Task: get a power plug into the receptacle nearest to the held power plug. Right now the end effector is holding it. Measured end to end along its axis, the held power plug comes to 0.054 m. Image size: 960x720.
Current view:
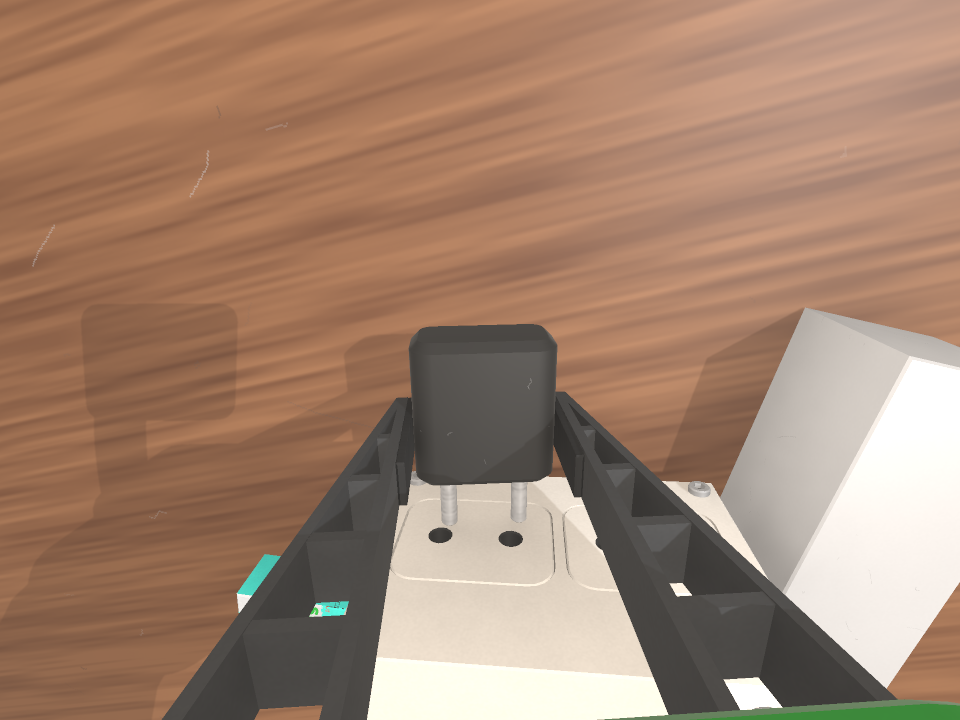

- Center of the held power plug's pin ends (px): (484, 520)
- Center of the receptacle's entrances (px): (475, 536)
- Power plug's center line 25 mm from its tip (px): (483, 439)
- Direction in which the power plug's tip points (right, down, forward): [0.01, 0.94, 0.33]
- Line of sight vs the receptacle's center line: 52°
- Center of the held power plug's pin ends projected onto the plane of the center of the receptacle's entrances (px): (484, 526)
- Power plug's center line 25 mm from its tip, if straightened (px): (483, 439)

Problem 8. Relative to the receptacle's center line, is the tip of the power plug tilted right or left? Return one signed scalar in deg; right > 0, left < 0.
0

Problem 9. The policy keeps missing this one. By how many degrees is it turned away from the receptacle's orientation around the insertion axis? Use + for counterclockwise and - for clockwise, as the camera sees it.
8°

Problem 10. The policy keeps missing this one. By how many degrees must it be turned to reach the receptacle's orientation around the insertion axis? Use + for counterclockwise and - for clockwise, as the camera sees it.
-8°

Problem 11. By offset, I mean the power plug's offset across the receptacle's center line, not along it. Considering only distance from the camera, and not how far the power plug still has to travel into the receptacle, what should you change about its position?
Move it closer to the camera

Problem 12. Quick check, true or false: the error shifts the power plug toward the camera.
False

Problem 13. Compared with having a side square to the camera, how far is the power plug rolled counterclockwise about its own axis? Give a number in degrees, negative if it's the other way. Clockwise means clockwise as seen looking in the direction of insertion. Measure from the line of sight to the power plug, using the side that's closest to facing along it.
3
